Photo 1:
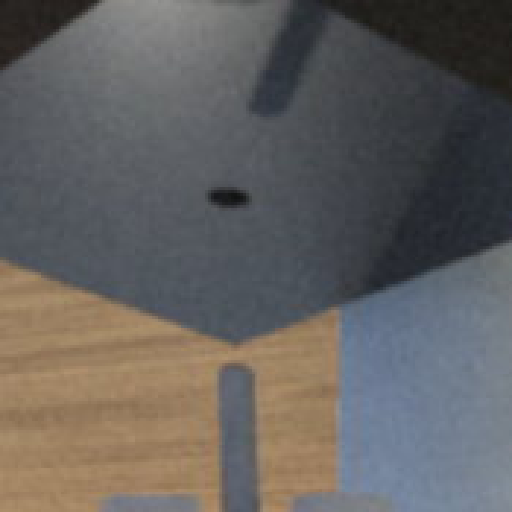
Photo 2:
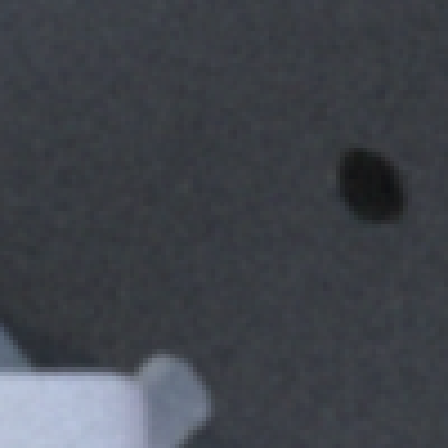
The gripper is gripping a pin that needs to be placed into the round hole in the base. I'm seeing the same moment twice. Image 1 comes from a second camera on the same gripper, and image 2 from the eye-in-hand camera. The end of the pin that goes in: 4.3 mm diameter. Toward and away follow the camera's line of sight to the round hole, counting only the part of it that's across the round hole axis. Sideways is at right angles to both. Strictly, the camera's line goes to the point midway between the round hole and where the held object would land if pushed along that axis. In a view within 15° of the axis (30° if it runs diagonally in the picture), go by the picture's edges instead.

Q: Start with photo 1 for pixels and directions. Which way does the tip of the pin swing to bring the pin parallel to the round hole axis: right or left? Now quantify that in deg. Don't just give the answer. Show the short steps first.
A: Tip at [235, 368]
10 mm back along its center line: [238, 458]
If it were straight, that would be at [232, 457]
The difference has a component of 6.7 px right
At about 8.88 px/mm, that's 6.7 / 8.88 = 0.8 mm
Its rear end leans asin(0.8 / 10) = 5° that way, so its tip points left
Answer: 5 deg right
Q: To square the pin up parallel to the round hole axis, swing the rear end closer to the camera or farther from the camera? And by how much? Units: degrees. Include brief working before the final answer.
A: If it were straight, the pin would be seen about 71° from end-on
It's seen about 73° from end-on
Its rear end leans 73 - 71 = 2° farther from the camera, so its tip points closer to the camera
Answer: 2 deg closer
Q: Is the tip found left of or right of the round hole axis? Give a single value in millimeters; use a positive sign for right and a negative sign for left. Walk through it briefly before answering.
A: Tip at [235, 368], round hole at [228, 198]
Gap along the axis ≈ 21.5 mm
Pushed straight in, it lands at [241, 199]
Its miss has a component of 12.6 px right
Scale that way ≈ 7.87 px/mm
Offset = 12.6 / 7.87 = 1.6 mm
Answer: 1.6
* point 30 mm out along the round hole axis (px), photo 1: [218, 442]
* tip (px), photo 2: [181, 386]
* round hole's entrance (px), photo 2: [368, 189]
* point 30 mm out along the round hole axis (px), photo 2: [97, 440]
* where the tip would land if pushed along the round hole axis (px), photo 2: [366, 212]
